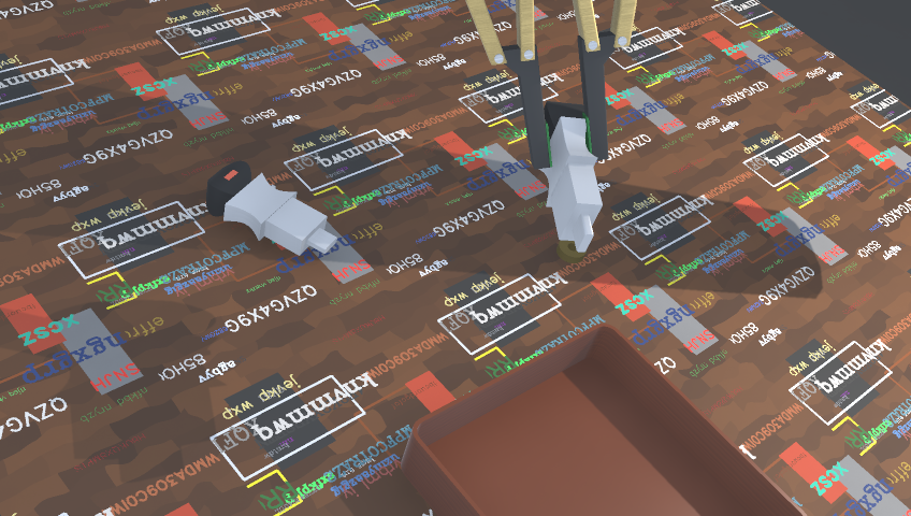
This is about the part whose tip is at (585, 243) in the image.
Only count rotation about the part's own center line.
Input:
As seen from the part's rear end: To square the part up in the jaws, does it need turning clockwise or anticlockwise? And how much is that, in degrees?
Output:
18.6° clockwise
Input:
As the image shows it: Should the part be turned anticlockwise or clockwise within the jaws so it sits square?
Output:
Anticlockwise
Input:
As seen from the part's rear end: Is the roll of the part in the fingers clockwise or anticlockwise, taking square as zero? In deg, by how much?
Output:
18.6° anticlockwise
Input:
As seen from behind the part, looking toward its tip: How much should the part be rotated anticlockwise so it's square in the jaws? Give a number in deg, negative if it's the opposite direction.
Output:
-18.6
